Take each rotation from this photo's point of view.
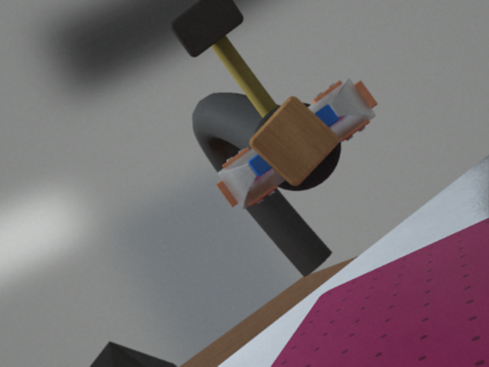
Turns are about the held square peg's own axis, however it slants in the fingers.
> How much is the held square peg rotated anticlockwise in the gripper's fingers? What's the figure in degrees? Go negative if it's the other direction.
11

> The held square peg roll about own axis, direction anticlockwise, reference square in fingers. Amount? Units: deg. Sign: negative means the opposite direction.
11
